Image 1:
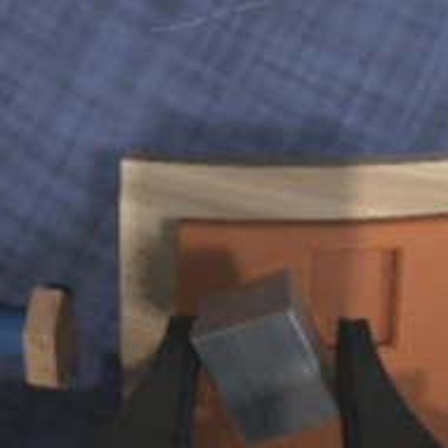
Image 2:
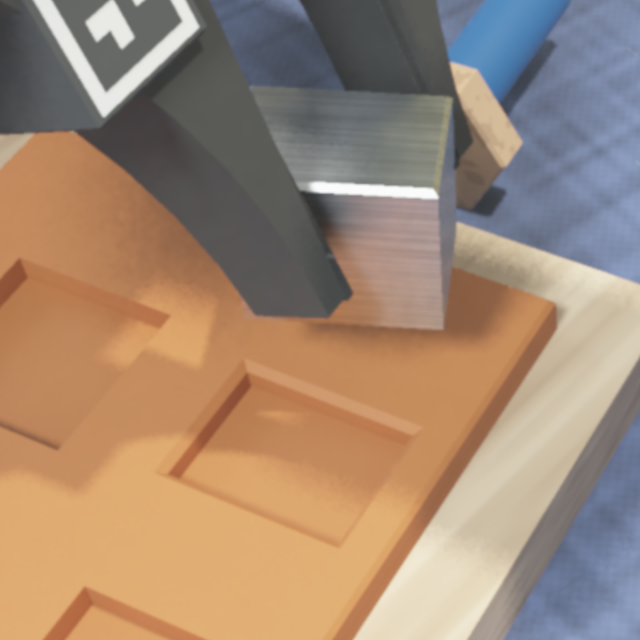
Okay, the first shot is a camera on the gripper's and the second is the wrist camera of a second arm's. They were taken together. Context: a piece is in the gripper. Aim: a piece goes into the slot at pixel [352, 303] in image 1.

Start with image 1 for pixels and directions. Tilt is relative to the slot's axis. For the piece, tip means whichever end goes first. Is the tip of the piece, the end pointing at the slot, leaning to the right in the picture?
Yes
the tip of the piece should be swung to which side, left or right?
left
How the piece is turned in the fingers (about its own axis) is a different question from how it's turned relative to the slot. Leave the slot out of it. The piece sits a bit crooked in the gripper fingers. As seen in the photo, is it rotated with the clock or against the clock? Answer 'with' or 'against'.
against
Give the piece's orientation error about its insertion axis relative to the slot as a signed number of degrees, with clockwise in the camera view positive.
-24°
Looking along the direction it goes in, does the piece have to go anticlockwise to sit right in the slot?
No
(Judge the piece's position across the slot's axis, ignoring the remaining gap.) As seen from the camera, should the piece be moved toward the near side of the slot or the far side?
far
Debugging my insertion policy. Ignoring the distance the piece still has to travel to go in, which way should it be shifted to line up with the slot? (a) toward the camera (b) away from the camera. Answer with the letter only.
b
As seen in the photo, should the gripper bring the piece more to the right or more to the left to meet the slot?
It should bring it more to the right.
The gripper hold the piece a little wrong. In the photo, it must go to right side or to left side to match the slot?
Right side
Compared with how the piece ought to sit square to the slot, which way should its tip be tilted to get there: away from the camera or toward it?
Toward it
